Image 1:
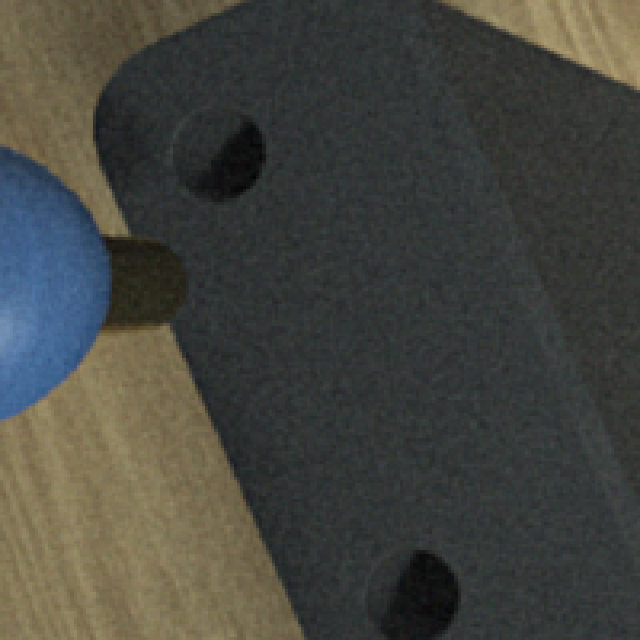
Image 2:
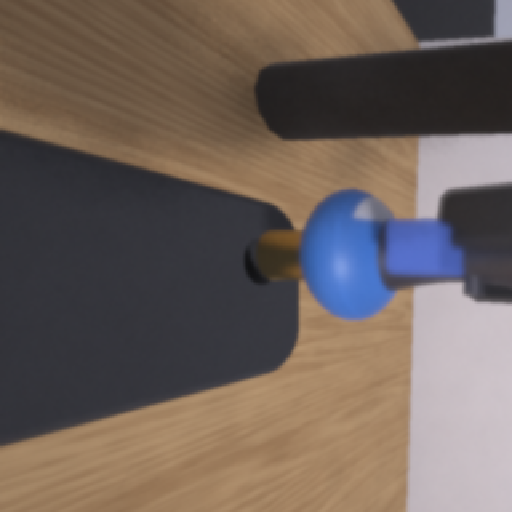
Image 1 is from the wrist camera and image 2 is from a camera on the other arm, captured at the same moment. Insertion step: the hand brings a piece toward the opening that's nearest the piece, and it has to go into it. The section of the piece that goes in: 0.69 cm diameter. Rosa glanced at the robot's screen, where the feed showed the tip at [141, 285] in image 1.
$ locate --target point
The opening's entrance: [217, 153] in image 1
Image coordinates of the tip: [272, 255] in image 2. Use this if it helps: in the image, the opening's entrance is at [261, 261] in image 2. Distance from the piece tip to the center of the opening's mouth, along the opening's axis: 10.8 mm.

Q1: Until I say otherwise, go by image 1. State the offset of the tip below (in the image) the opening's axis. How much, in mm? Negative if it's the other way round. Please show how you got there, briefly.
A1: Tip at [141, 285], opening at [217, 153]
Gap along the axis ≈ 10.8 mm
Pushed straight in, it lands at [271, 282]
Its miss has a component of 124.9 px down in the image
Scale that way ≈ 12.0 px/mm
Offset = 124.9 / 12.0 = 10.4 mm
Answer: 10.4
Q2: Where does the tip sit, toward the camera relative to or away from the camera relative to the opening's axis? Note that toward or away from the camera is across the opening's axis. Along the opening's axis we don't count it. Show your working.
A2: Image 1: tip at [141, 285], opening at [217, 153]
Image 2: tip at [272, 255], opening at [261, 261]
Let g be the gap along the axis, d the offset away from image 1's camera, and s the offset downward in image 1
s ≈ 10.4 mm
In image 1 it looks 3.0 mm out along the axis: 0.68 g + 0.73 d - 0.06 s = 3.0
In image 2 it looks -0.9 mm across the axis (down is positive): -0.85 d - 0.52 s = -0.9
Solving: g = 11.0 mm, d = -5.3 mm
Answer: Toward
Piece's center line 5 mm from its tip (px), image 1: [65, 284]
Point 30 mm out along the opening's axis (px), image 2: [432, 260]
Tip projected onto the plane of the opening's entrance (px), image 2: [204, 256]
